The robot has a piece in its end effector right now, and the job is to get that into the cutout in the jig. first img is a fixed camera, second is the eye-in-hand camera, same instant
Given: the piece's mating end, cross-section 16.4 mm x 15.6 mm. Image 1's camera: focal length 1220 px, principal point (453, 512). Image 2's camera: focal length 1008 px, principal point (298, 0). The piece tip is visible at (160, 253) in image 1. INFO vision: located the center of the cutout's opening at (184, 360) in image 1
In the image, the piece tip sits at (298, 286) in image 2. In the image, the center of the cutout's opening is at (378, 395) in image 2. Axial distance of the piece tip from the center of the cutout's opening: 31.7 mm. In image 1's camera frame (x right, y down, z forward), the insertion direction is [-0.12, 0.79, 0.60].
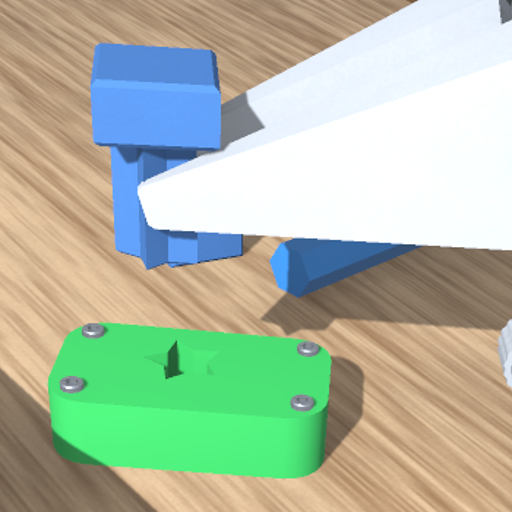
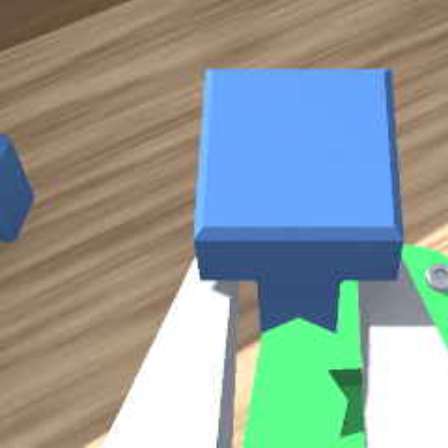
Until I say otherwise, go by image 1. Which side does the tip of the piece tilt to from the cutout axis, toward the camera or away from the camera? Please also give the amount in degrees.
0°

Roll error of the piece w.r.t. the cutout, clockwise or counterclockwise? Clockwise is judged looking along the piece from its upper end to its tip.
counterclockwise

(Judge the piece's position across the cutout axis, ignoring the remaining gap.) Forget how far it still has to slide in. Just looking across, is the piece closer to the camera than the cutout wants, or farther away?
closer
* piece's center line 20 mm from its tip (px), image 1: (158, 155)
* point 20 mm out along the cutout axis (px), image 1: (182, 278)
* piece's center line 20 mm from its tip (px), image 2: (298, 217)
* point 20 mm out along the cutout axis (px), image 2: (387, 348)
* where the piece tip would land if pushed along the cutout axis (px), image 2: (298, 368)
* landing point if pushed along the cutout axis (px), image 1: (164, 391)

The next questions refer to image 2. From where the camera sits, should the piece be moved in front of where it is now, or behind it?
in front

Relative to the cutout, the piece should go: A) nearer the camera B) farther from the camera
A
